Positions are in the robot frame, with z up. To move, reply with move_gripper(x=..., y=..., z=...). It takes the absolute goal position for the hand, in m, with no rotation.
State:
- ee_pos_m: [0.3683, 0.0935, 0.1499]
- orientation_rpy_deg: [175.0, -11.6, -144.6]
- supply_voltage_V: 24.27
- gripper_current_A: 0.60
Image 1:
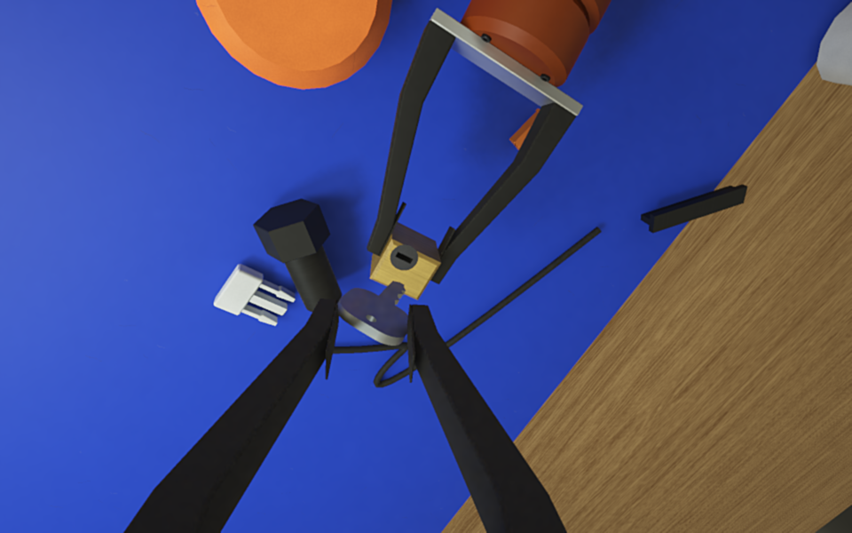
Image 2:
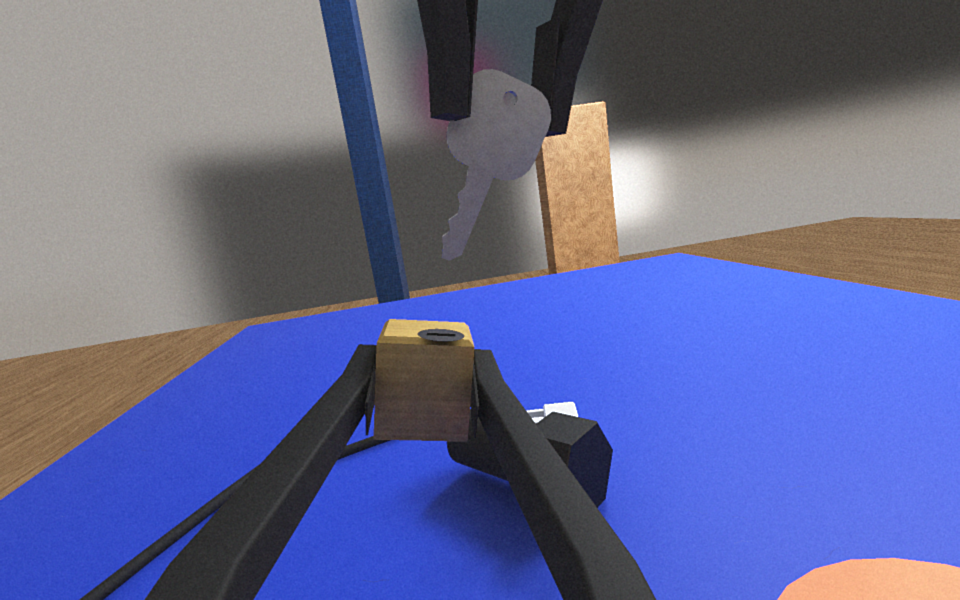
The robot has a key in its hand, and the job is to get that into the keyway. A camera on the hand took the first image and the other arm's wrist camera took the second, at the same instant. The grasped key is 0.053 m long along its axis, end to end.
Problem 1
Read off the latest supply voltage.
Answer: 24.27 V
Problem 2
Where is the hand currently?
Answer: [0.3683, 0.0935, 0.1499]
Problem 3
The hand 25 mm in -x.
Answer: move_gripper(x=0.3433, y=0.0935, z=0.1499)
